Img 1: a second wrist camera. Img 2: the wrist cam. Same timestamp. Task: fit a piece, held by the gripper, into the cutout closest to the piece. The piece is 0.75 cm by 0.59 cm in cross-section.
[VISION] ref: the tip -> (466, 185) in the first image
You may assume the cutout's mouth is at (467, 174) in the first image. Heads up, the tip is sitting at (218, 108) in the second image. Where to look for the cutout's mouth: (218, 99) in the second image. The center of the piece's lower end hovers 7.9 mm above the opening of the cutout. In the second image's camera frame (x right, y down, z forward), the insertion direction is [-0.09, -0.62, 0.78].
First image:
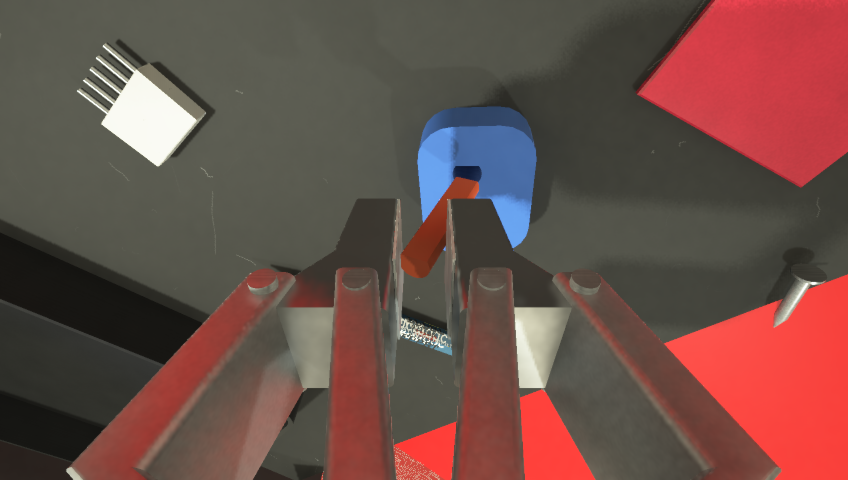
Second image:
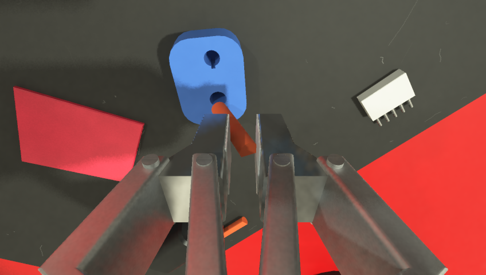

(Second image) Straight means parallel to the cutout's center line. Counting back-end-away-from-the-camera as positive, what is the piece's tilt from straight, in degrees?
-2 degrees
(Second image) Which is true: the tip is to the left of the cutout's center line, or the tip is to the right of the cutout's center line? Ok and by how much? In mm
0 mm
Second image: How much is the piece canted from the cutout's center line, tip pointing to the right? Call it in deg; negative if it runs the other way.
-19
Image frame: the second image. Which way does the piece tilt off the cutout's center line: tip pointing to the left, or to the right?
Left
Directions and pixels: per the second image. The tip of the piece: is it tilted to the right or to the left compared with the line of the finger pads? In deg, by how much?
Left, 24°
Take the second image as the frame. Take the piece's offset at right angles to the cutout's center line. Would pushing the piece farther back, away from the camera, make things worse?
Yes
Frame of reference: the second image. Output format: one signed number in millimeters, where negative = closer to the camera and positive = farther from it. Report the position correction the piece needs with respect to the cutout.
-1
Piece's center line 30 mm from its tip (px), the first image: (422, 252)
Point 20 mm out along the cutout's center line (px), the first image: (466, 213)
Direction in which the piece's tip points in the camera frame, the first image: [0.40, -0.60, 0.69]
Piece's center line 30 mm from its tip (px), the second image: (243, 143)
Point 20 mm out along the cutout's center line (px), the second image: (218, 121)
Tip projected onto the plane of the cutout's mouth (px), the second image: (218, 100)
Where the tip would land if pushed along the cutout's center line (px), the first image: (466, 171)
